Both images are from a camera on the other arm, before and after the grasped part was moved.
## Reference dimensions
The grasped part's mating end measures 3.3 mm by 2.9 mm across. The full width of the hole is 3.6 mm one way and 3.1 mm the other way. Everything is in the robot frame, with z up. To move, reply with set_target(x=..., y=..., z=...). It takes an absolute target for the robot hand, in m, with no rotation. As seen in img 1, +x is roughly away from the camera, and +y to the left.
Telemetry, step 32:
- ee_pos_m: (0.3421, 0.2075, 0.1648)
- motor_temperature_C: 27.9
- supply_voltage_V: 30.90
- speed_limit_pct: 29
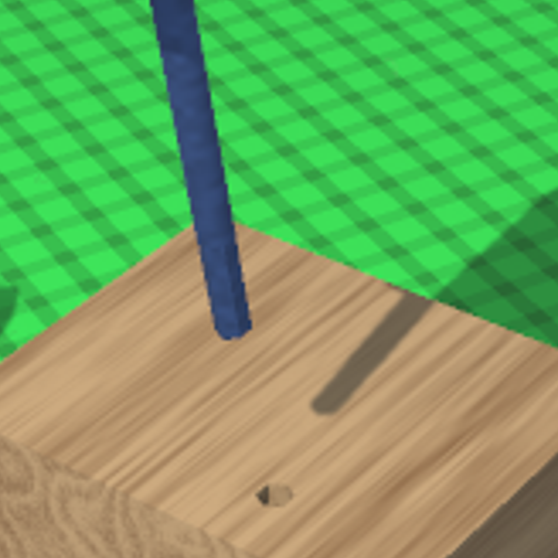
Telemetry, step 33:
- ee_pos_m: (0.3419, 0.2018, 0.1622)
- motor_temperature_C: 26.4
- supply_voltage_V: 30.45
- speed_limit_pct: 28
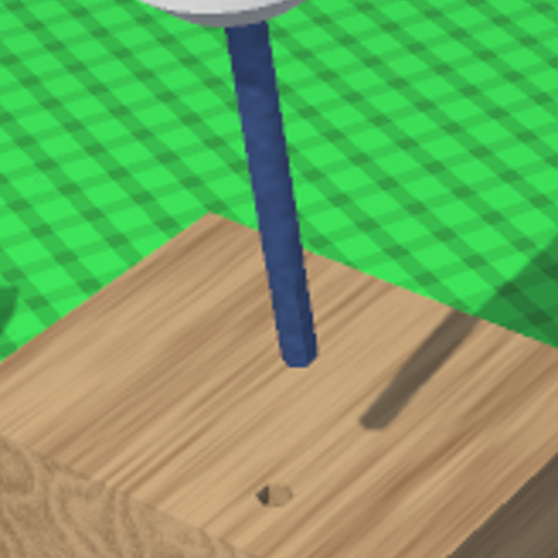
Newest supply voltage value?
30.45 V
